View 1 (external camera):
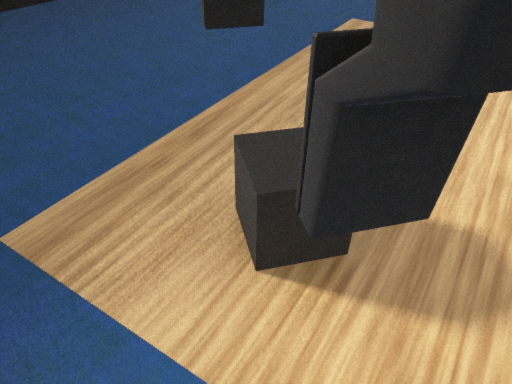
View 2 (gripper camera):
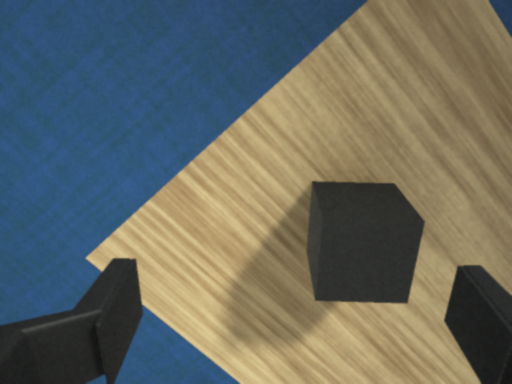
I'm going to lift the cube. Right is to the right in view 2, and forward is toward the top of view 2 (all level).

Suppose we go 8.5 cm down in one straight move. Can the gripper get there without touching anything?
No.
